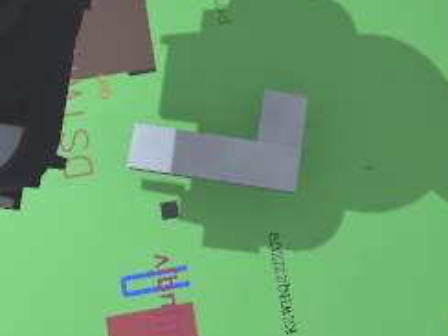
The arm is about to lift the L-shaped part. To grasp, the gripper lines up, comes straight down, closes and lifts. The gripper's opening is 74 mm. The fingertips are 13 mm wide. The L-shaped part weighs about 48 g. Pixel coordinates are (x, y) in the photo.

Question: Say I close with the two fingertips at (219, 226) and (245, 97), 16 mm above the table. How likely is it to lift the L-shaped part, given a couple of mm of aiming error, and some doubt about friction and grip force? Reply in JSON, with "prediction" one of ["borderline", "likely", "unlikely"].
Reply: {"prediction": "borderline"}
